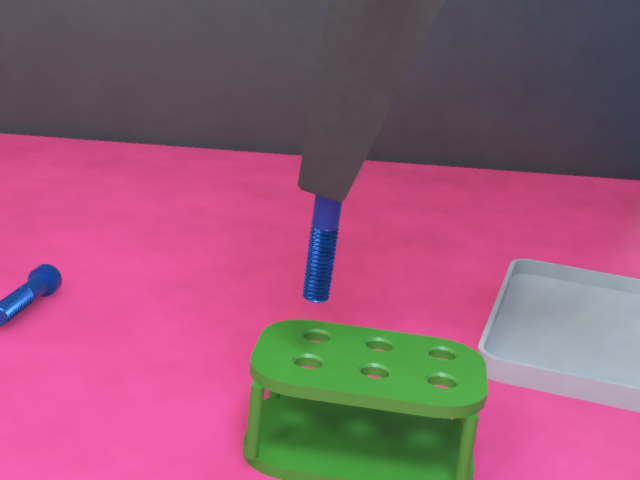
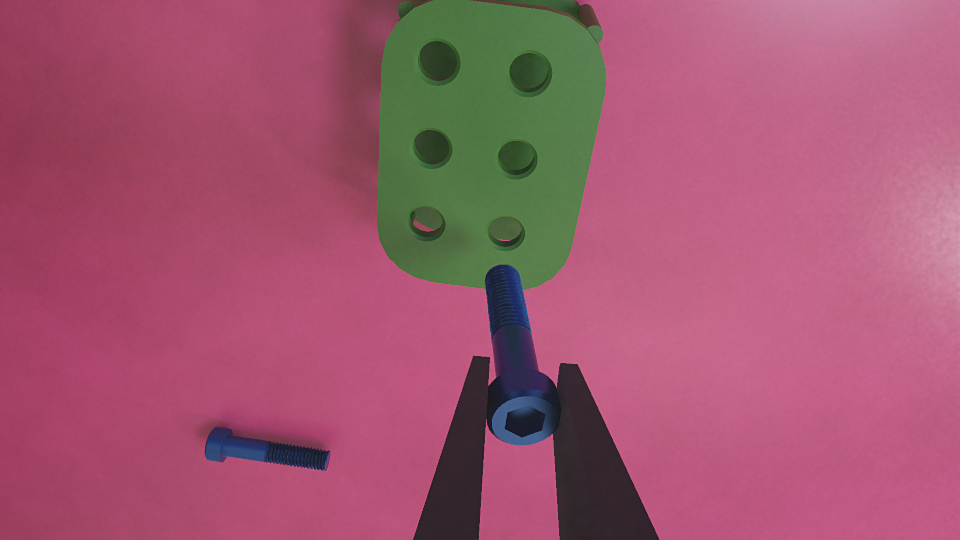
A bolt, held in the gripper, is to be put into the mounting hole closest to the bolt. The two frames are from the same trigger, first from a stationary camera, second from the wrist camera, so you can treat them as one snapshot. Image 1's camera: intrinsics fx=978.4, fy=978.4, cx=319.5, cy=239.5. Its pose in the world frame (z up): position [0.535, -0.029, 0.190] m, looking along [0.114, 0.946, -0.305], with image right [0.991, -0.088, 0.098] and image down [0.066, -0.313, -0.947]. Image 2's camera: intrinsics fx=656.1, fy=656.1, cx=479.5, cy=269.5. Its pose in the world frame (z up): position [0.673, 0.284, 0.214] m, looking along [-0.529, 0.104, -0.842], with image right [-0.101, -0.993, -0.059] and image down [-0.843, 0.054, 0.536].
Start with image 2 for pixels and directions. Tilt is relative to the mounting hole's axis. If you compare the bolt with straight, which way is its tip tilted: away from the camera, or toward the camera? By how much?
Away from the camera, 2 degrees
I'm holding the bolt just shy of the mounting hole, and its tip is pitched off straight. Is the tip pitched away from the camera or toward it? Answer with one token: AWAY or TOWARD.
AWAY
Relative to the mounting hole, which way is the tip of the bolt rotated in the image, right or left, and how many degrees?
Left, 6 degrees
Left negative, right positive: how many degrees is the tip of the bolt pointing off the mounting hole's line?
-6°
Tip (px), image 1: (315, 296)
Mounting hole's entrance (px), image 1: (308, 360)
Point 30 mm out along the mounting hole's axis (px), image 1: (316, 284)
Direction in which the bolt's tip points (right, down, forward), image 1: [-0.12, 0.90, 0.41]
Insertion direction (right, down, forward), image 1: [-0.10, 0.95, 0.30]
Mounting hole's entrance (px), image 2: (504, 233)
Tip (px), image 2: (502, 278)
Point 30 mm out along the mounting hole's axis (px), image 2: (501, 288)
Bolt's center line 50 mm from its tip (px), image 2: (522, 404)
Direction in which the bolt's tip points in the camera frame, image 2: [-0.05, -0.52, 0.86]
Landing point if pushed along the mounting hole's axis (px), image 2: (505, 233)
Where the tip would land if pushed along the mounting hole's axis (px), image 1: (308, 361)
